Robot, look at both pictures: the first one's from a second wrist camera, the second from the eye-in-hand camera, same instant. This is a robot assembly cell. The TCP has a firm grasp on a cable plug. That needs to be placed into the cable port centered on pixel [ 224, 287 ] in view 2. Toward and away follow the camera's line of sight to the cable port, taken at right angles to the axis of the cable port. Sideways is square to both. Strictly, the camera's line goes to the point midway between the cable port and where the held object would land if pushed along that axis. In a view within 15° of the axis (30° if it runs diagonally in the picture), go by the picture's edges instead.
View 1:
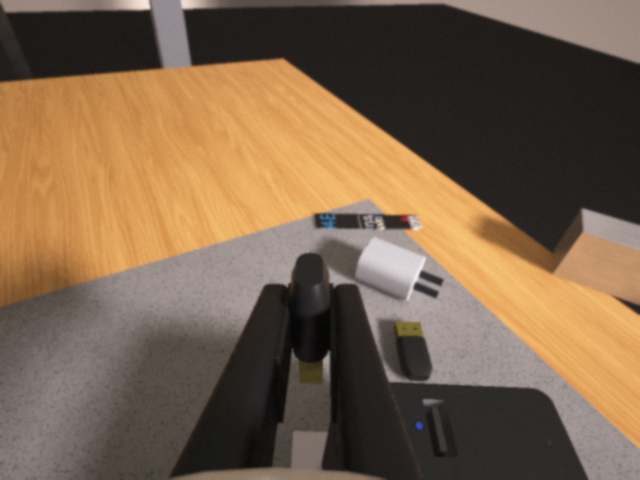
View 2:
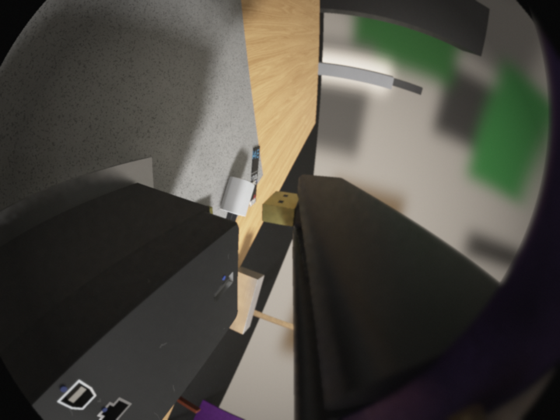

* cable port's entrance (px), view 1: x=439, y=426
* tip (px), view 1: x=312, y=359
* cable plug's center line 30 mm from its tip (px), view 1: x=309, y=287
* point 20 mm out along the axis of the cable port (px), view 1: x=461, y=395
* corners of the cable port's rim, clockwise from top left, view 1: x=422, y=399, x=445, y=400, x=458, y=457, x=434, y=456
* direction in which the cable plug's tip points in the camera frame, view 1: [0.00, 0.79, 0.61]
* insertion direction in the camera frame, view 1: [-0.08, 0.74, 0.67]
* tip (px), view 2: x=268, y=204
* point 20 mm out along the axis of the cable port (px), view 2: x=264, y=304
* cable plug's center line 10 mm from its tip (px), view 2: x=295, y=208
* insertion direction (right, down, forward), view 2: [-0.93, -0.26, 0.24]
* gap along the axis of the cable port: 12 mm
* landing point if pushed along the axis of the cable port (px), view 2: x=240, y=197
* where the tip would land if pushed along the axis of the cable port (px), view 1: x=310, y=380
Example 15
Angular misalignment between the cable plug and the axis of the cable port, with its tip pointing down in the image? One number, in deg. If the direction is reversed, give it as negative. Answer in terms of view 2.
6
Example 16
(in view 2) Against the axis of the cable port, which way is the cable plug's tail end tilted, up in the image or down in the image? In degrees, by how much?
up, 6 deg
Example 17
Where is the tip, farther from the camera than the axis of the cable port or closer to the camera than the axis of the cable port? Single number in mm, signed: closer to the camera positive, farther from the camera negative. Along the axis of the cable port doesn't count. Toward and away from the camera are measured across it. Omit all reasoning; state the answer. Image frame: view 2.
15
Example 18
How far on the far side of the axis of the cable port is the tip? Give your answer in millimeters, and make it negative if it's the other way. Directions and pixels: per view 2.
-15
